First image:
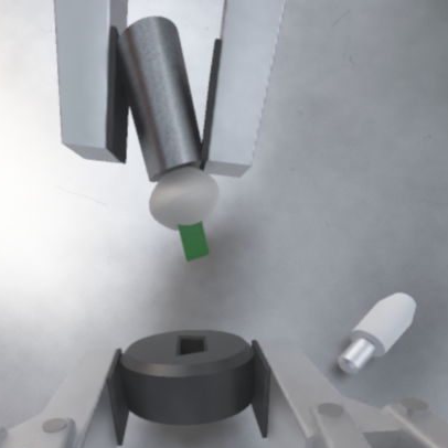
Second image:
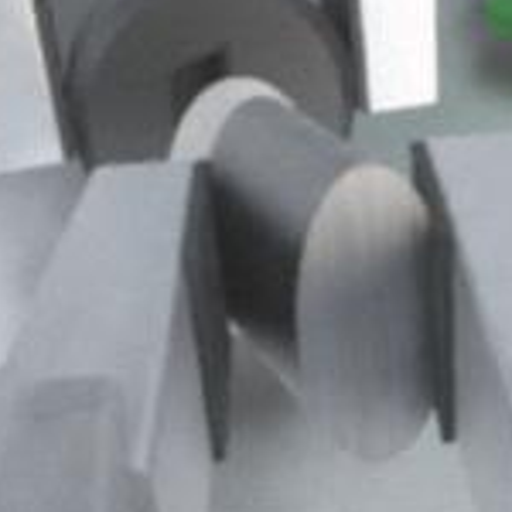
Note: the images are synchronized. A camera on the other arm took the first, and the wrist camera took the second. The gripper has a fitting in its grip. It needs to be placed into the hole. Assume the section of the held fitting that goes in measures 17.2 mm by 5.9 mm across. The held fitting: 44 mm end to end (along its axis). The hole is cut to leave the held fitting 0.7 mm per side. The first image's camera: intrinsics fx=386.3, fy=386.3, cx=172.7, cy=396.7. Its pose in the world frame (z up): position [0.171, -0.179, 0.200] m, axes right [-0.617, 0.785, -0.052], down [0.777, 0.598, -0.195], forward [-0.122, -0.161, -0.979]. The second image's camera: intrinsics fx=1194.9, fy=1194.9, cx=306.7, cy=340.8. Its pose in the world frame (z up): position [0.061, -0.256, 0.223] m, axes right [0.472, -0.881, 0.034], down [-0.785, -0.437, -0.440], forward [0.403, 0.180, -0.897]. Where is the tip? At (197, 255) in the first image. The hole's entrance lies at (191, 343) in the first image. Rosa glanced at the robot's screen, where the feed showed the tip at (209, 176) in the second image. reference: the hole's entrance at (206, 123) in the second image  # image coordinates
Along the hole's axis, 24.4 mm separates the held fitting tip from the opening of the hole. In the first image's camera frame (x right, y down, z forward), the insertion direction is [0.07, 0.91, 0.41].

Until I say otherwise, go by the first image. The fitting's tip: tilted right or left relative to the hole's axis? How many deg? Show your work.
Tip at (197, 255)
30 mm back along its center line: (165, 122)
If it were straight, that would be at (191, 117)
The difference has a component of 26.3 px left
At about 4.34 px/mm, that's 26.3 / 4.34 = 6.1 mm
Its rear end leans asin(6.1 / 30) = 12° that way, so its tip points right
Answer: 12° right
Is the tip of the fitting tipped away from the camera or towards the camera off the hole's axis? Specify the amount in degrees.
1° away
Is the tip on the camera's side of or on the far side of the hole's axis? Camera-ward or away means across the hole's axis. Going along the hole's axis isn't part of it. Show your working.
The first image: tip at (197, 255), hole at (191, 343)
The second image: tip at (209, 176), hole at (206, 123)
Let g be the gap along the axis, d the offset away from the first image's camera, and s the offset to the right in the first image
s ≈ 2.5 mm
In the first image it looks 22.9 mm out along the axis: 0.96 g + 0.28 d = 22.9
In the second image it looks 5.6 mm out along the axis: 0.32 g + 0.91 d - 0.25 s = 5.6
Solving: g = 24.4 mm, d = -1.7 mm
Answer: Camera's side
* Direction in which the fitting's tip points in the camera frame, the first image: [0.27, 0.87, 0.41]
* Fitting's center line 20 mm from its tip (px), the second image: (272, 232)
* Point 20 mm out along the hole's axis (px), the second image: (226, 174)
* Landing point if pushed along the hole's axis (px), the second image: (185, 114)
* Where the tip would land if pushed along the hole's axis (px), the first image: (200, 345)
